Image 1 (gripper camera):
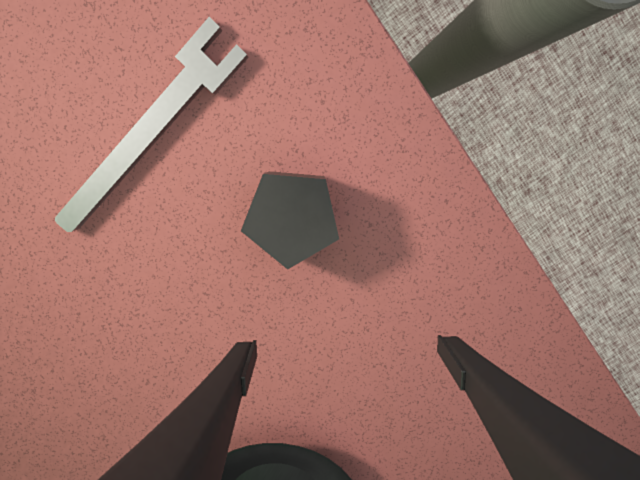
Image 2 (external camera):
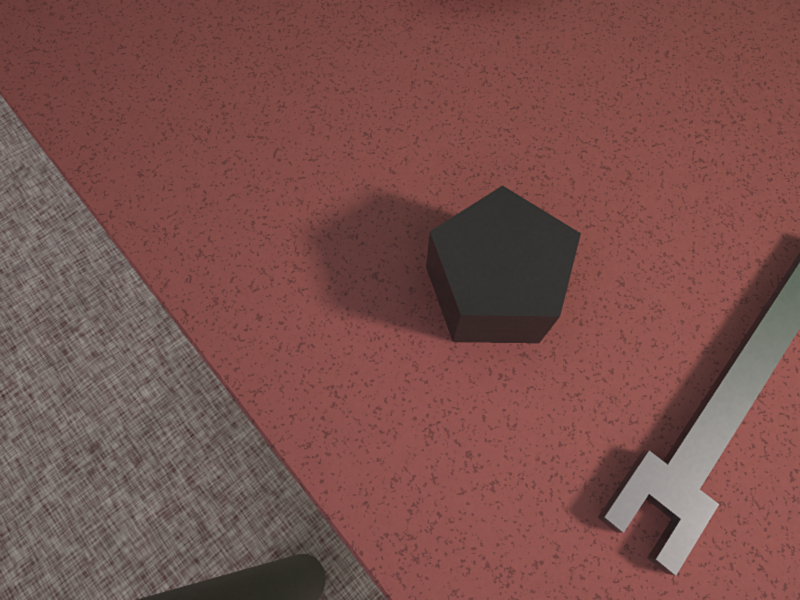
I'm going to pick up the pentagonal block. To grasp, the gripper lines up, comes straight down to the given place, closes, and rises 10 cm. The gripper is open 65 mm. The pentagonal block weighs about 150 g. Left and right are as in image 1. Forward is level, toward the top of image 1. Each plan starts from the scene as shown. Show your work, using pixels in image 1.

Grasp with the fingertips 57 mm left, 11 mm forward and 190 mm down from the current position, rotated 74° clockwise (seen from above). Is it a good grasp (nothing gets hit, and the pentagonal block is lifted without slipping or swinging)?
Open fingertips: [245, 186] and [272, 262]
Their height above the table: 29 mm
Way in: clear.
The fingers overlap it by 14 mm from their tips.
They meet a corner or a slope.
That's too steep for friction to hold.
Answer: No

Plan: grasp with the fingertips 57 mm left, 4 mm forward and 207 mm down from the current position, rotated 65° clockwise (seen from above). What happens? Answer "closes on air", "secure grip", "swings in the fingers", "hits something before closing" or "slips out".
Open fingertips: [243, 195] and [279, 262]
Their height above the table: 13 mm
Way in: clear.
The fingers overlap it by 31 mm from their tips.
They meet a corner or a slope.
That's too steep for friction to hold.
Answer: slips out
